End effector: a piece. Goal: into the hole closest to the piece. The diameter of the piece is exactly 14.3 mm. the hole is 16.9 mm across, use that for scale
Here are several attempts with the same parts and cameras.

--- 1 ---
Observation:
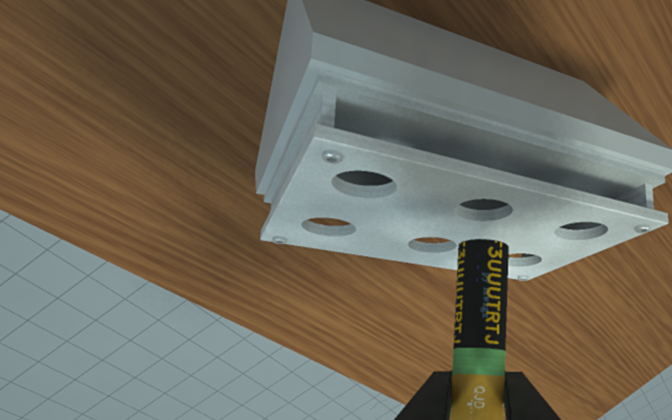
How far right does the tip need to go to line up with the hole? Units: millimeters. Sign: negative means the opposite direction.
0.0
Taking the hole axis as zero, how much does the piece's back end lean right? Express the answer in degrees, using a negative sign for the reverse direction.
-2
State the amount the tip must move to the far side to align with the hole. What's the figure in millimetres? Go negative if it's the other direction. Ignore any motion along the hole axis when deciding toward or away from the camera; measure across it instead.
2.4
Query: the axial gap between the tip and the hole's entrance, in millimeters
11.4

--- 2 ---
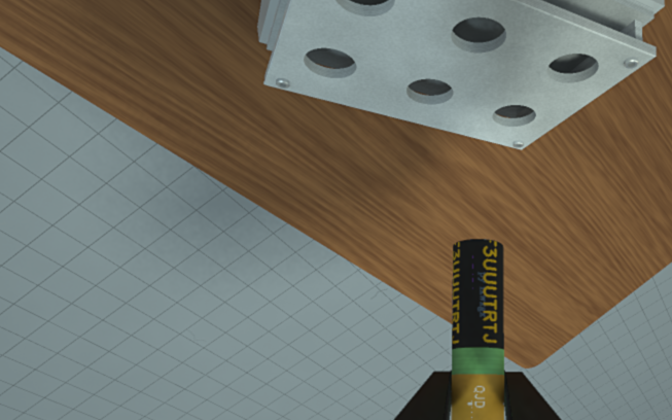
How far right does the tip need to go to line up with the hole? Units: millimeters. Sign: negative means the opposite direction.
0.0
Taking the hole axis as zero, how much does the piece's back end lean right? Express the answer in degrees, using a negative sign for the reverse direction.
0
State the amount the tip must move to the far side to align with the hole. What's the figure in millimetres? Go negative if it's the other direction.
0.0
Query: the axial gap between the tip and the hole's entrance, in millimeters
65.6

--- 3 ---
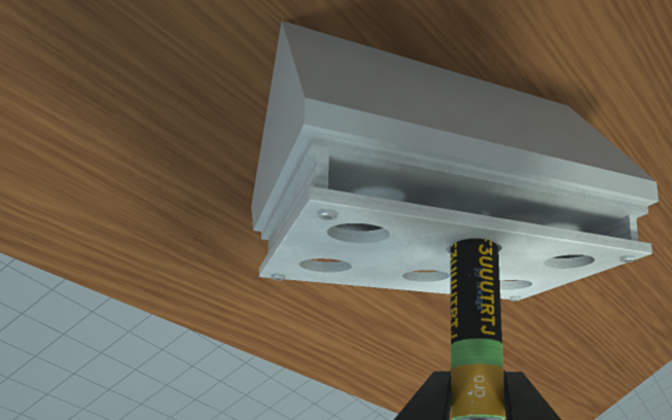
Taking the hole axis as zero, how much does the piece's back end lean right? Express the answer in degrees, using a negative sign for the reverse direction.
0
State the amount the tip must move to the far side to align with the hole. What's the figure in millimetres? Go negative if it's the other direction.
4.6
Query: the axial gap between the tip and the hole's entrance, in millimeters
1.0

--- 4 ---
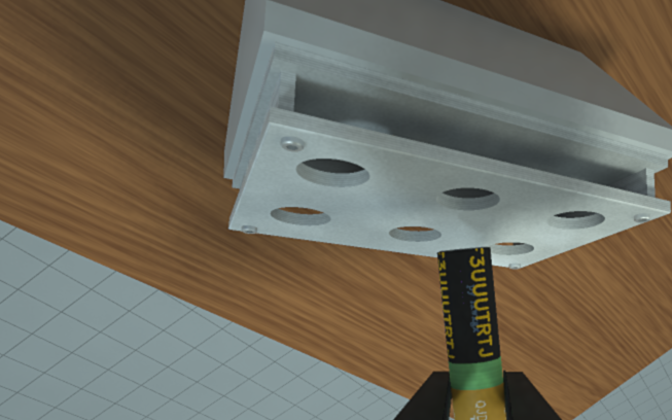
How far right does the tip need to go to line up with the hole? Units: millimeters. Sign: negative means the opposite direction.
1.1
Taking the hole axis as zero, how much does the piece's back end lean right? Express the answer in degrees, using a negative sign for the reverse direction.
6
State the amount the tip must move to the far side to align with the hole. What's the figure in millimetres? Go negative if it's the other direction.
-2.9
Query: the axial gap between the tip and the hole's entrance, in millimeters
12.6

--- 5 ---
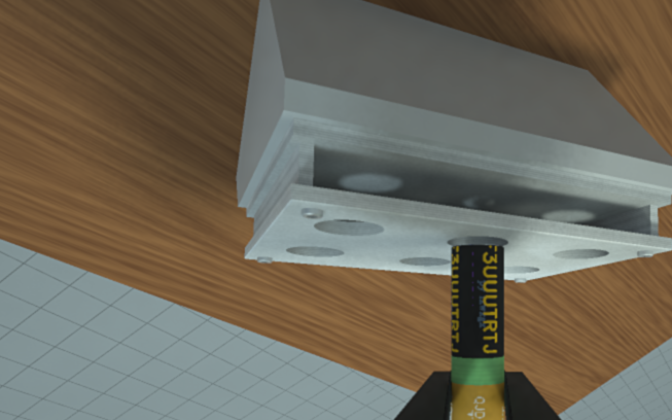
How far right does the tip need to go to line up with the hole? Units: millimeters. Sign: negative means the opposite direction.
0.0
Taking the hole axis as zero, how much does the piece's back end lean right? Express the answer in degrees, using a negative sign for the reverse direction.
0
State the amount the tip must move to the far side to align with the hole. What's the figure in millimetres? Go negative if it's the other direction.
2.1
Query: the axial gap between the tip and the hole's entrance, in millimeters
1.4

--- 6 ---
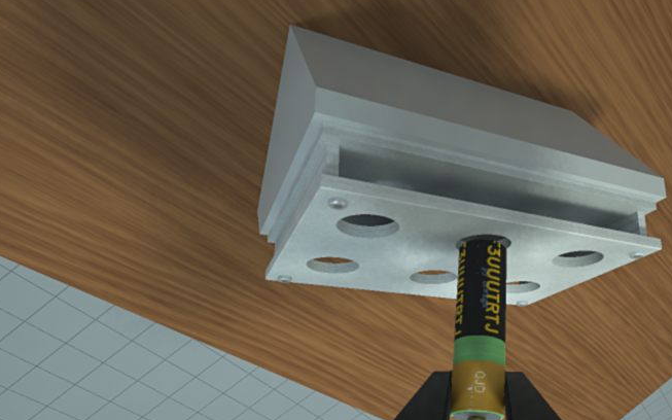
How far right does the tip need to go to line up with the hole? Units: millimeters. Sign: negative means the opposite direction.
0.1
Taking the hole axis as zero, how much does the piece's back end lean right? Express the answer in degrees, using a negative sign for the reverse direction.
-4
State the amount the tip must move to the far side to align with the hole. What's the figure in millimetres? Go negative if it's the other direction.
0.7
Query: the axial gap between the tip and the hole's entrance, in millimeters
1.9
